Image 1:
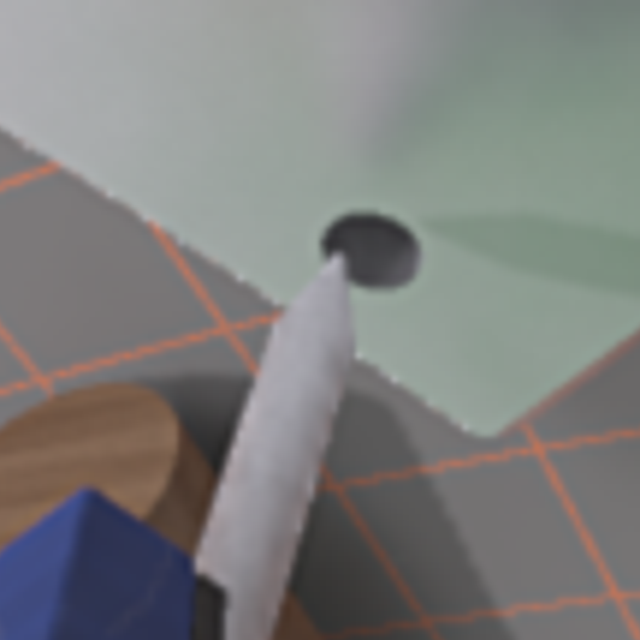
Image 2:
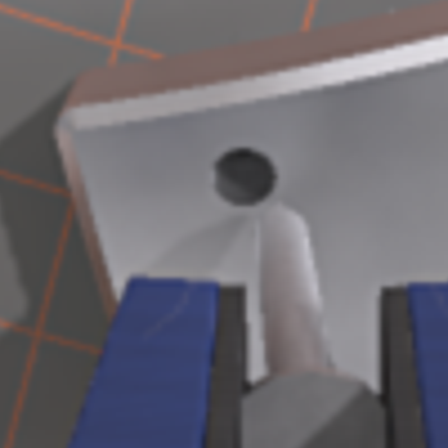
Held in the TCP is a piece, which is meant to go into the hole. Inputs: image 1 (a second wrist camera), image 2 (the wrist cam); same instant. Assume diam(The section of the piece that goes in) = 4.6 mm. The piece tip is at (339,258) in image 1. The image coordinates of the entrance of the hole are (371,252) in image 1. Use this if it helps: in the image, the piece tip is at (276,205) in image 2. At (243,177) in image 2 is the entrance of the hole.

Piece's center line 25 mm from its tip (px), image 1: (235,589)
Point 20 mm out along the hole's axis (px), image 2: (248,255)
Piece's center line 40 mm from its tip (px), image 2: (305,410)
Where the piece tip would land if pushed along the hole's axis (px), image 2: (274,189)
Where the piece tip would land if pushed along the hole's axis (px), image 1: (355,210)
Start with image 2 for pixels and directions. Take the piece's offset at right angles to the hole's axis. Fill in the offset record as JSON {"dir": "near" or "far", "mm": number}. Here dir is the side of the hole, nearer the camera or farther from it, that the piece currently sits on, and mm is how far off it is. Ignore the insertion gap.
{"dir": "far", "mm": 1.5}
